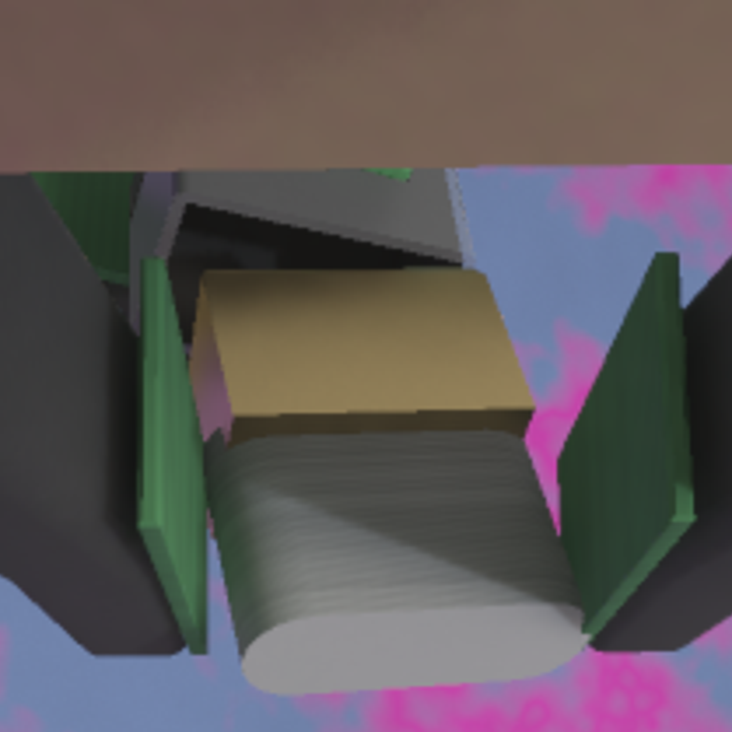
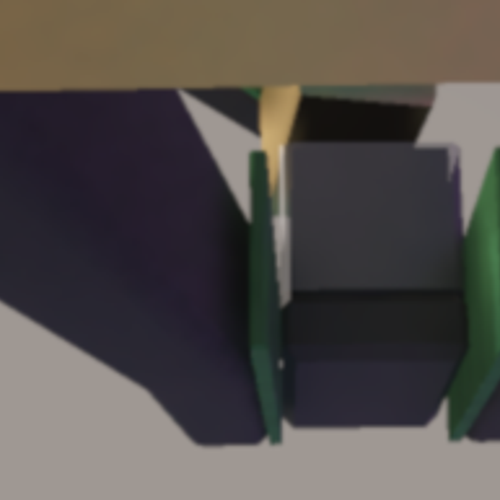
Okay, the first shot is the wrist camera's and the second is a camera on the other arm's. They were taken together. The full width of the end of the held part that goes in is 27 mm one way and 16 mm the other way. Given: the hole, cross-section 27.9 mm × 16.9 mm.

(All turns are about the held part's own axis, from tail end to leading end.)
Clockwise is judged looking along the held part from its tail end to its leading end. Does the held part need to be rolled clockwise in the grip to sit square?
No
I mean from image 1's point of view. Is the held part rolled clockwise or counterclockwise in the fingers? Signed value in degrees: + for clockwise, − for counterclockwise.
10
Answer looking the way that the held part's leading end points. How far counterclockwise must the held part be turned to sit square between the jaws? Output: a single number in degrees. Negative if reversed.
10
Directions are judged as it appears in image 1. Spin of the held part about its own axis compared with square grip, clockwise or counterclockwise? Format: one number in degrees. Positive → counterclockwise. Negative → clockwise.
-10
